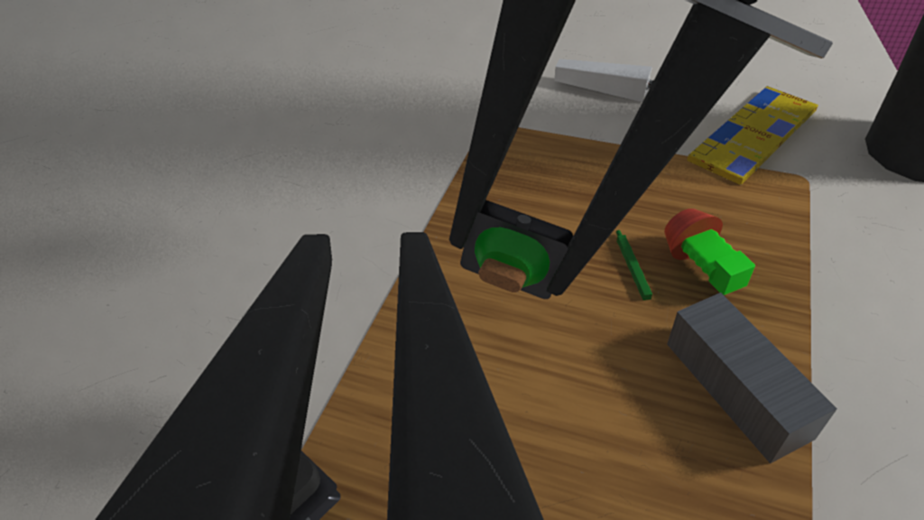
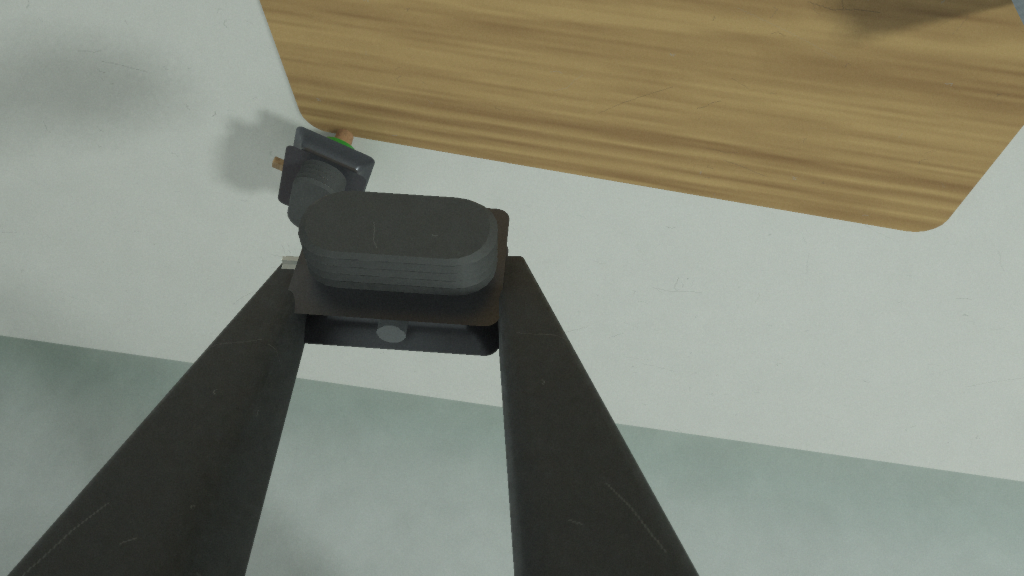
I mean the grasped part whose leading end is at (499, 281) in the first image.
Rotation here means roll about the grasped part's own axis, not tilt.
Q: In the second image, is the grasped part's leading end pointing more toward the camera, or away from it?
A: away
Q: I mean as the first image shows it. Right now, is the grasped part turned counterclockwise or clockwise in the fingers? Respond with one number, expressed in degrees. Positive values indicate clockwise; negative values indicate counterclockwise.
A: -7
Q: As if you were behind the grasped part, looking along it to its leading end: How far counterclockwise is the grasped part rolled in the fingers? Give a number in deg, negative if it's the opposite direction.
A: -7
